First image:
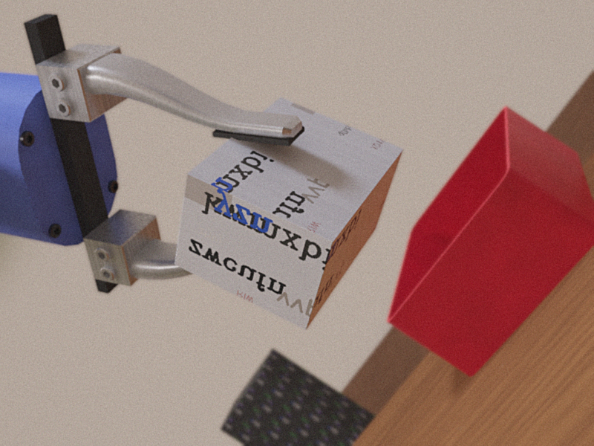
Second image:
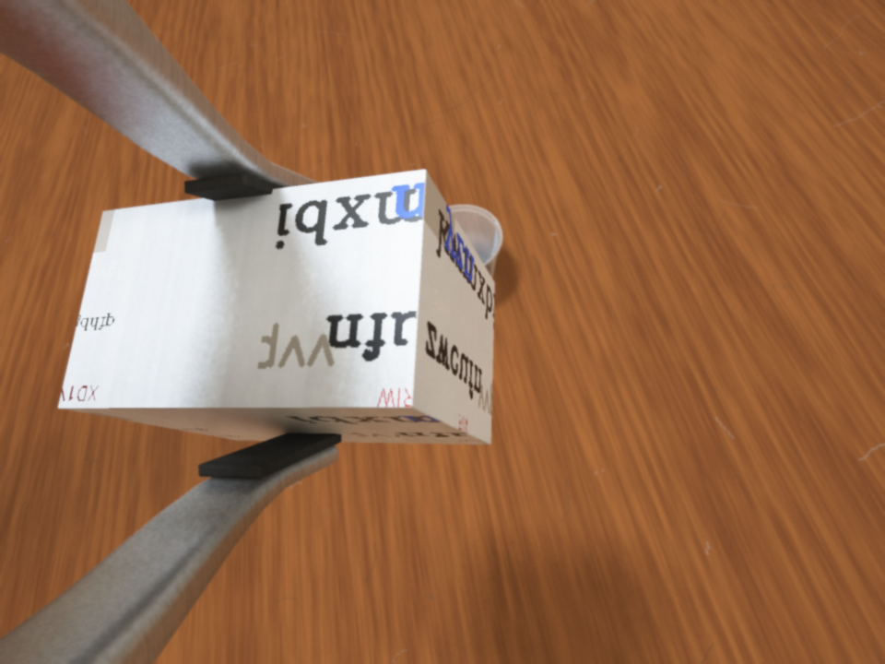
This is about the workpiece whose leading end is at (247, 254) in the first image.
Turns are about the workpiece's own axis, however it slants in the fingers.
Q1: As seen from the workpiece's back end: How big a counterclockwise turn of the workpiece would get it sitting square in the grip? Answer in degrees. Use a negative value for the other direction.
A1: -18

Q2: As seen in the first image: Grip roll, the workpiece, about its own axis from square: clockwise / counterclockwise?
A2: clockwise
